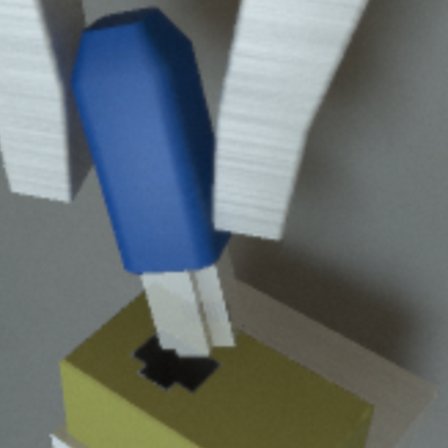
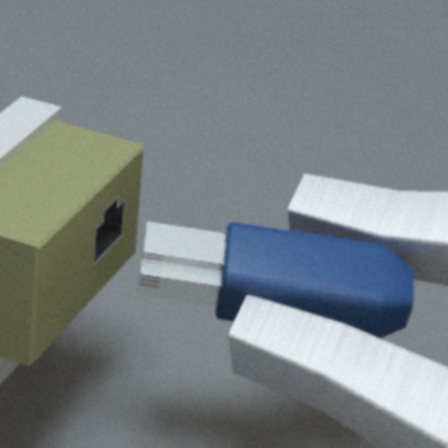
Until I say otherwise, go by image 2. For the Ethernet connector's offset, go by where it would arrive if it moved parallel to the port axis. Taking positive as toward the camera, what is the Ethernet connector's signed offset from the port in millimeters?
+4 mm

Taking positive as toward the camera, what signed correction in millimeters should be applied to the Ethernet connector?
-4 mm

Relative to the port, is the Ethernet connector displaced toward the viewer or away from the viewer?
Toward the viewer

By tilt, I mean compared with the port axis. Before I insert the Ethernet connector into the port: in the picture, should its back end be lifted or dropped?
Dropped

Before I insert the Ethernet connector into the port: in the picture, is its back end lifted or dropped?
Lifted

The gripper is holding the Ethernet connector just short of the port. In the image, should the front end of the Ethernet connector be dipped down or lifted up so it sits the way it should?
up

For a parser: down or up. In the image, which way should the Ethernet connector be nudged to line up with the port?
up

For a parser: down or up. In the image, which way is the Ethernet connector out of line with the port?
down

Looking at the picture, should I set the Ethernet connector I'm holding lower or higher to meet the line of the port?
higher

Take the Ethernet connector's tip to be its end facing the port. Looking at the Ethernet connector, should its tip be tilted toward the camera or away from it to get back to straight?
away
